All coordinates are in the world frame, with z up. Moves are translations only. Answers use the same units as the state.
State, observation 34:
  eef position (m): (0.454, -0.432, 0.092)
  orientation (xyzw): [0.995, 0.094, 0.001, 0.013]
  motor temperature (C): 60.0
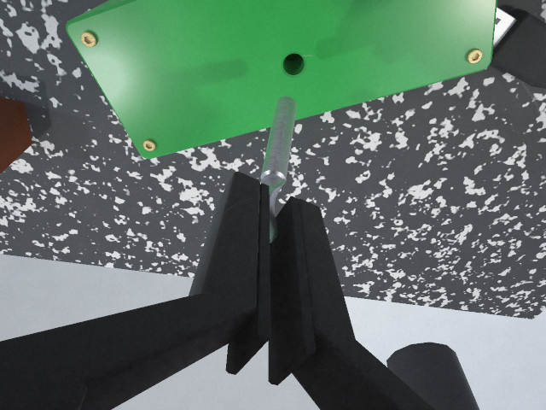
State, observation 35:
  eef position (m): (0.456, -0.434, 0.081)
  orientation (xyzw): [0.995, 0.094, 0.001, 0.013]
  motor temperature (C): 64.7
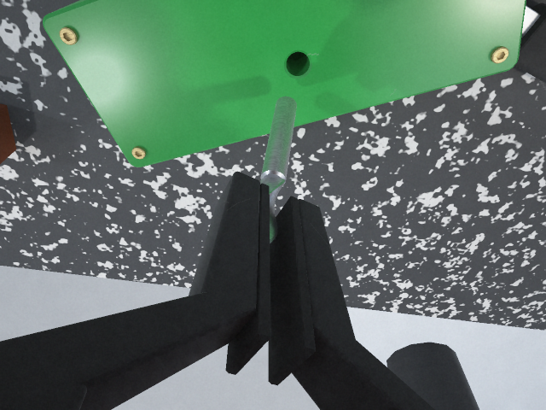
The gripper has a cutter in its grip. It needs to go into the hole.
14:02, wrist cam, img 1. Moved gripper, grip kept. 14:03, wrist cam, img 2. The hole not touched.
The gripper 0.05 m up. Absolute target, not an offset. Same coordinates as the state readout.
(0.456, -0.434, 0.131)
